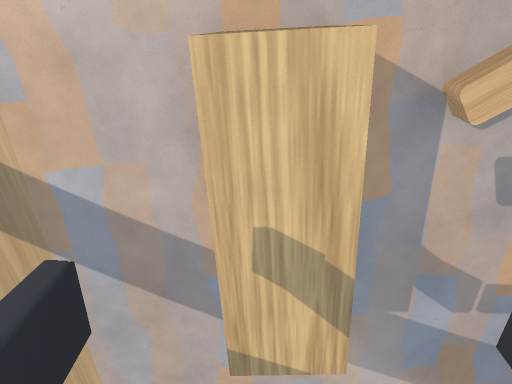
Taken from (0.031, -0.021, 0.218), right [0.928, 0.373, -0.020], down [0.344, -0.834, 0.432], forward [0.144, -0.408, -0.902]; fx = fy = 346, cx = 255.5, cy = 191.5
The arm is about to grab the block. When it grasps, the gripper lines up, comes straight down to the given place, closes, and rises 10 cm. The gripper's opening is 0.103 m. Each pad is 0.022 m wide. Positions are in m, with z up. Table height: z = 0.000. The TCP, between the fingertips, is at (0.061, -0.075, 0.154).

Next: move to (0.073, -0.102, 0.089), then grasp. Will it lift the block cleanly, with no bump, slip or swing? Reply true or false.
true
